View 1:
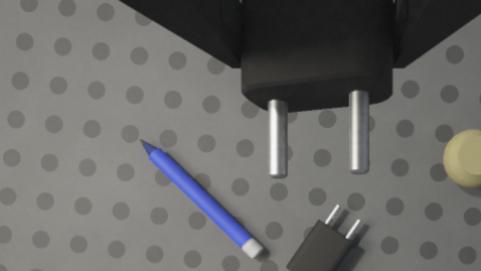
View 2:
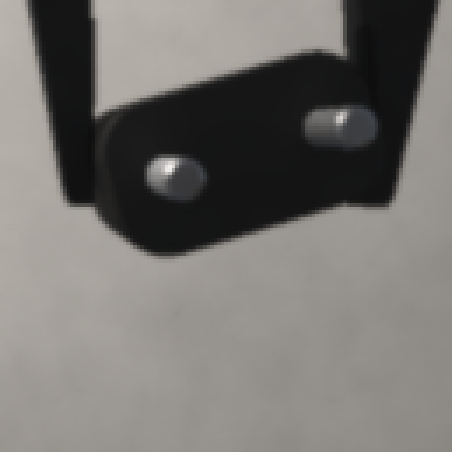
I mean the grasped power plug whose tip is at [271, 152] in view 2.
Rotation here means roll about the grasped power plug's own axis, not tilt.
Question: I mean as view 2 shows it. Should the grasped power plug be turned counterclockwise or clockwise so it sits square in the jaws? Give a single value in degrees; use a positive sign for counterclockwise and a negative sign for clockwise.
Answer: -17.0
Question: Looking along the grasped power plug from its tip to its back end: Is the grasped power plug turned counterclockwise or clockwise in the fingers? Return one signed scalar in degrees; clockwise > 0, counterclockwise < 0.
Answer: -17.0
